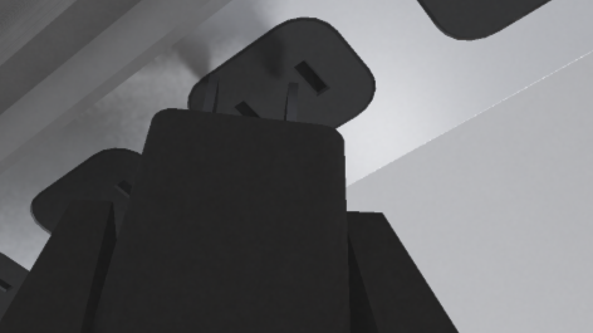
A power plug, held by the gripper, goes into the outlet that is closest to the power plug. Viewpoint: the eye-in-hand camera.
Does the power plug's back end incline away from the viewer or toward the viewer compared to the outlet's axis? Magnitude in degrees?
4° away
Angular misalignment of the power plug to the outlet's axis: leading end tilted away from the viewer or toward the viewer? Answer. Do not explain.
Toward
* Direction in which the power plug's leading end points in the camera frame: [0.17, -0.67, 0.73]
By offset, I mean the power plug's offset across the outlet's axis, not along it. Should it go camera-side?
No.
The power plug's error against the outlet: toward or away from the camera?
Toward
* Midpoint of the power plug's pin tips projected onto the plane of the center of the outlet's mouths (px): (251, 79)
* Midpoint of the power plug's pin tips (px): (252, 91)
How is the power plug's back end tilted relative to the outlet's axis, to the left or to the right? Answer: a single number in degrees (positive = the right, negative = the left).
-9
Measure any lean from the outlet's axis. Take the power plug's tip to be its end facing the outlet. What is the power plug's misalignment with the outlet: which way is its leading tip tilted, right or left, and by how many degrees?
Right, 9 degrees
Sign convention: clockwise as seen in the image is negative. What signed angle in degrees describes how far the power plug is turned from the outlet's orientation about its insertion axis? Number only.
-42
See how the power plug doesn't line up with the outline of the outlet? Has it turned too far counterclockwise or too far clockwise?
clockwise
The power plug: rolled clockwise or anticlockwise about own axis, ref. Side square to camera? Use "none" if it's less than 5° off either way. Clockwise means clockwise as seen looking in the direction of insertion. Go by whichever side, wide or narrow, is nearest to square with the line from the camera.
none
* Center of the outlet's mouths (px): (280, 98)
